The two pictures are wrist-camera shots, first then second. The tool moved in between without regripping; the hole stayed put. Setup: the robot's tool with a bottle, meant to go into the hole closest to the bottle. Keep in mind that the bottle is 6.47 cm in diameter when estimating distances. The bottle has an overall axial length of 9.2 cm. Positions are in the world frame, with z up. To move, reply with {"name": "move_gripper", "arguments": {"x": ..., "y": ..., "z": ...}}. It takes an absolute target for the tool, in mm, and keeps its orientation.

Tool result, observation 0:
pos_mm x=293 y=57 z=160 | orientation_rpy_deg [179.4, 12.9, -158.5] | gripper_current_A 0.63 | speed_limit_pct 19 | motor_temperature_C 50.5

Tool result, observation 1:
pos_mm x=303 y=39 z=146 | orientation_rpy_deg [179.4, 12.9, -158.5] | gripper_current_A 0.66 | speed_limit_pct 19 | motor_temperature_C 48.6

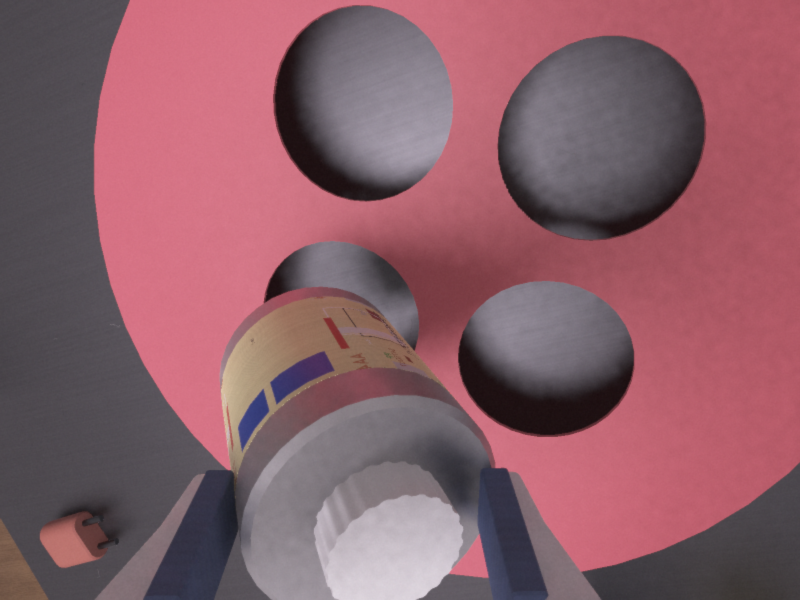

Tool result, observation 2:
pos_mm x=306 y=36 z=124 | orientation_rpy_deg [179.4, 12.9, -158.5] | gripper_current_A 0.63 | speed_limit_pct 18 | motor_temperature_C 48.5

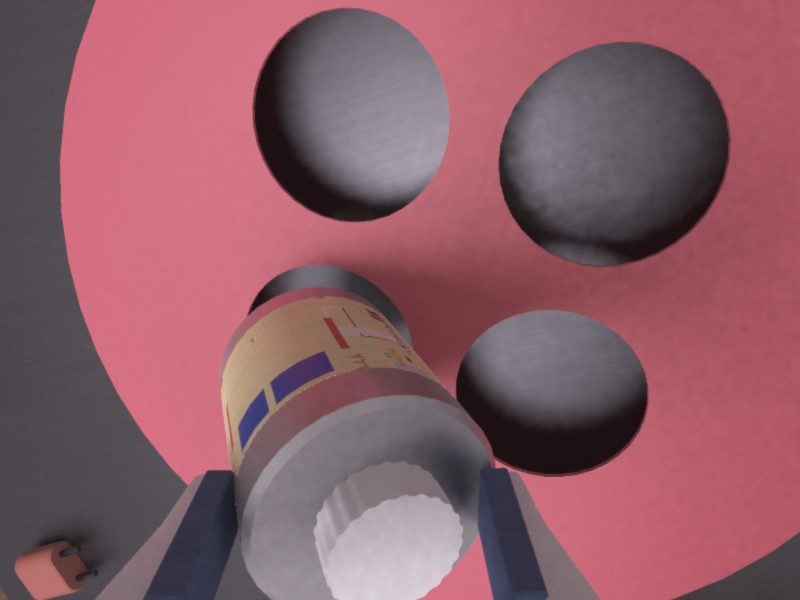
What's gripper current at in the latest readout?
0.63 A
